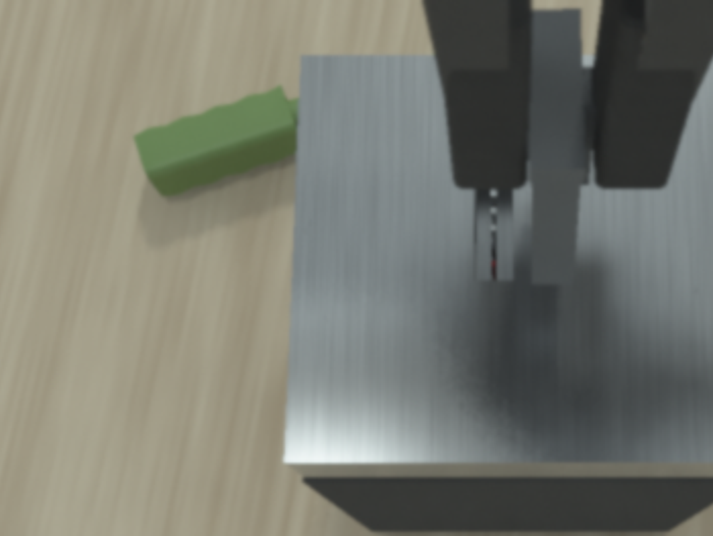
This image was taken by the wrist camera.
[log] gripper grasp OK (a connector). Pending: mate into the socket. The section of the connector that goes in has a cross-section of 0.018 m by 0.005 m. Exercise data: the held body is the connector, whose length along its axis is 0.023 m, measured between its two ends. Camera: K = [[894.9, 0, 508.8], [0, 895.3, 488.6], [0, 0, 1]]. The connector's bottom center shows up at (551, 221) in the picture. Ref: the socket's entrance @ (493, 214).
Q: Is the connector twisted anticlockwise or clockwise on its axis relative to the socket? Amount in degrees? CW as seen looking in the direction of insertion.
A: 0 degrees
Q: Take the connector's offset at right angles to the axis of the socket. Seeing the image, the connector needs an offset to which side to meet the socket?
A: The left
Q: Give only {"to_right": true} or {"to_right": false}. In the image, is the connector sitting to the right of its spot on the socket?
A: {"to_right": true}
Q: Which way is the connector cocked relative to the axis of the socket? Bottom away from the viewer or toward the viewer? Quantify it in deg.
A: 9 degrees toward
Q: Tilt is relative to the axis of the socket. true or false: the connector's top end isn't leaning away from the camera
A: false
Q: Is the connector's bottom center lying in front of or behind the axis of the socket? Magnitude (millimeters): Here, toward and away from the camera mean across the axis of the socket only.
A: 4 mm in front
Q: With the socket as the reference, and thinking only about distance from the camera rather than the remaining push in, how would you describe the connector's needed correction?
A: Further from the camera
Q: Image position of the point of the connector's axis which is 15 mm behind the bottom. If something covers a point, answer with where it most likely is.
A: (554, 139)
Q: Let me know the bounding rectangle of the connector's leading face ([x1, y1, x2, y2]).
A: [531, 159, 573, 285]
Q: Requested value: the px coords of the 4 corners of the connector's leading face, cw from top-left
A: (531, 160), (570, 159), (573, 285), (531, 285)
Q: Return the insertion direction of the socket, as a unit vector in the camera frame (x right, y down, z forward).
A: [0.00, 0.16, 0.99]
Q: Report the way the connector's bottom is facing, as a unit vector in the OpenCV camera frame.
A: [0.03, 0.30, 0.95]
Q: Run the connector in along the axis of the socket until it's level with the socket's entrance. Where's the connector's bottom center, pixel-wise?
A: (549, 243)
